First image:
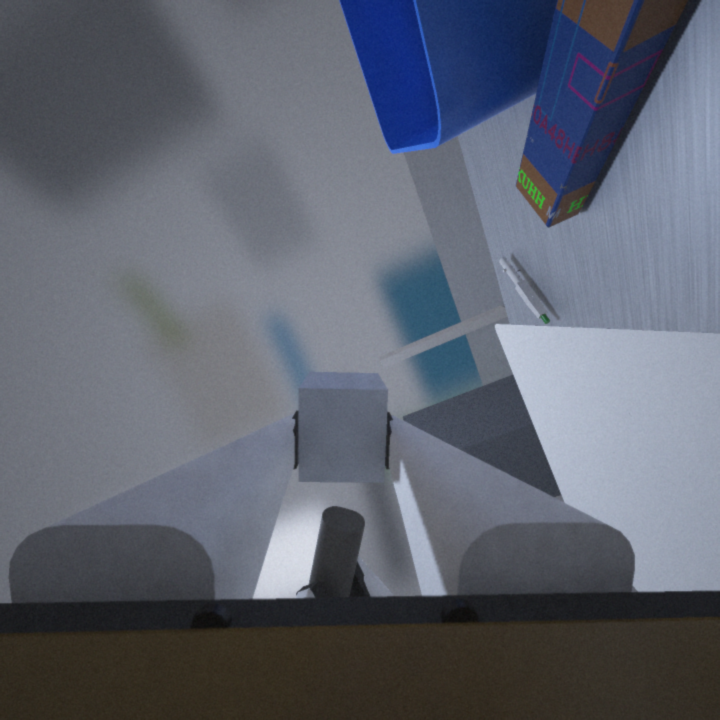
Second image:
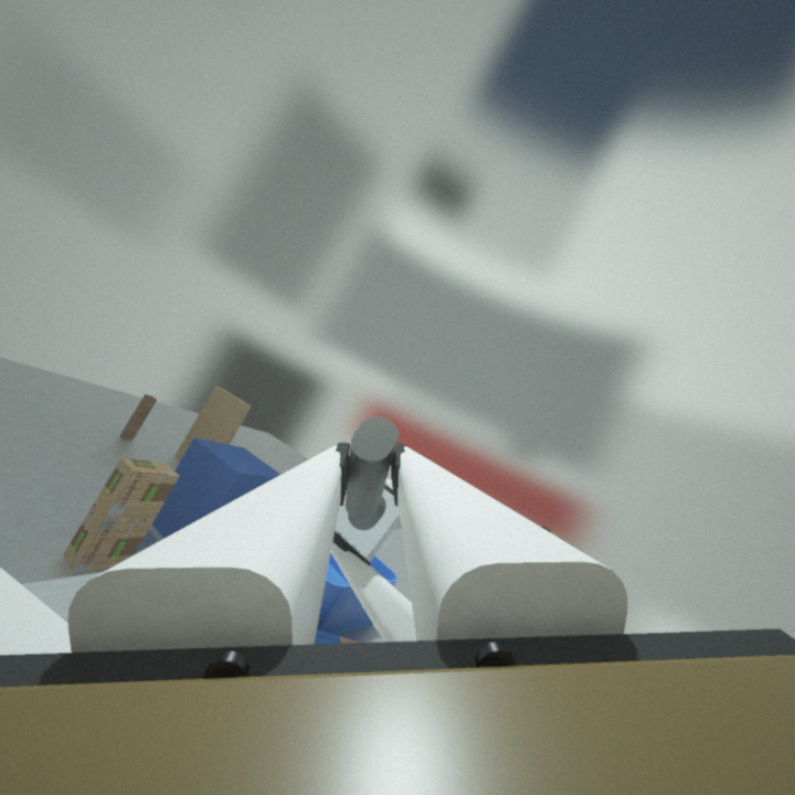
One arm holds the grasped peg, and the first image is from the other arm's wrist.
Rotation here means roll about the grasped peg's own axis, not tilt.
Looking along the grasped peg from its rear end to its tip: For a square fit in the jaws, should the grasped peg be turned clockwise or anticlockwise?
Anticlockwise
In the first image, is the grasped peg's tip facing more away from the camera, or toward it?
Toward
